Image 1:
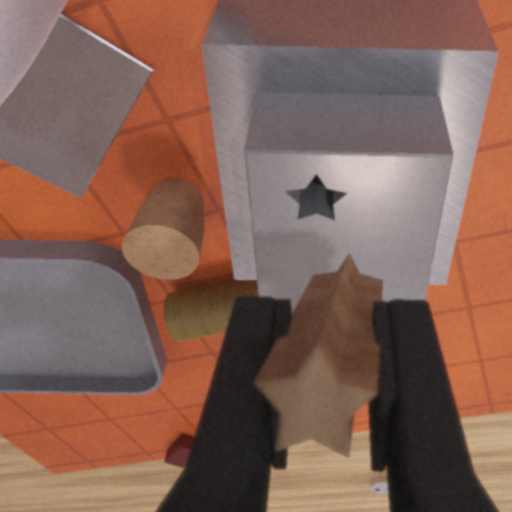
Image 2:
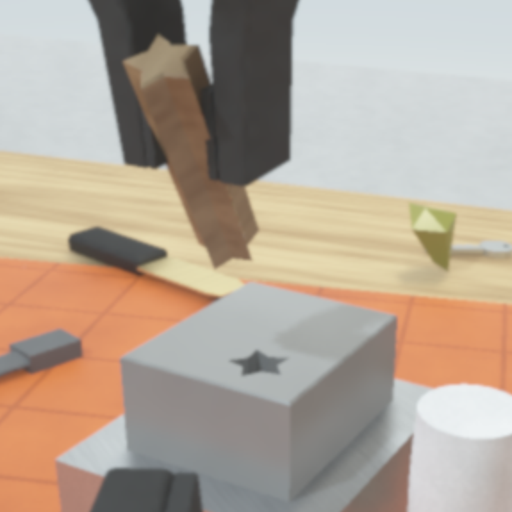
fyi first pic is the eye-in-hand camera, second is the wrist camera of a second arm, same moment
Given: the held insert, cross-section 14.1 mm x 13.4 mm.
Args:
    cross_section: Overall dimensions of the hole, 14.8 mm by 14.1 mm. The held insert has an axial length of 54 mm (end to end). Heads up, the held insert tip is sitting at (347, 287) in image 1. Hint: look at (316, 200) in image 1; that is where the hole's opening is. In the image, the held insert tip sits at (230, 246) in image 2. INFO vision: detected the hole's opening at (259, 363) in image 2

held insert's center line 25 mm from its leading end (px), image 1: (336, 327)
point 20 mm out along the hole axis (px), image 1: (313, 260)
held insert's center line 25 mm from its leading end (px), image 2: (202, 169)
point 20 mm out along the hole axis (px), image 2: (258, 284)
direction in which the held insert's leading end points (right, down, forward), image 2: [0.11, 0.50, 0.86]
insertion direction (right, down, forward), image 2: [-0.04, 0.89, 0.46]
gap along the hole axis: 27.7 mm
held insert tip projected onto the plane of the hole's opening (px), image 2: (233, 356)
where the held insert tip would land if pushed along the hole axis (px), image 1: (346, 200)

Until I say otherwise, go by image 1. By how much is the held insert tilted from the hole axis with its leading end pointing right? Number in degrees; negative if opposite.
5

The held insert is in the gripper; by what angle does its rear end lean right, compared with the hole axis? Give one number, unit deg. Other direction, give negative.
-5

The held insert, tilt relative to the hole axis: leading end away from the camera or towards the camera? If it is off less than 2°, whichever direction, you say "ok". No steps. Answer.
away

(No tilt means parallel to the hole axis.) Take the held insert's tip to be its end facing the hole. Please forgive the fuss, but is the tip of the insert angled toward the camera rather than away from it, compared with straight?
No

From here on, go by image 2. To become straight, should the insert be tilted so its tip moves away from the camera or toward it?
It should be tilted so its tip moves toward the camera.

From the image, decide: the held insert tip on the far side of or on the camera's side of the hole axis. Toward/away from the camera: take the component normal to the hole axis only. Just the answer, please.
far side

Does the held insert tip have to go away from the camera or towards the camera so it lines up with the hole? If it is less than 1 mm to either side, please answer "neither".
towards
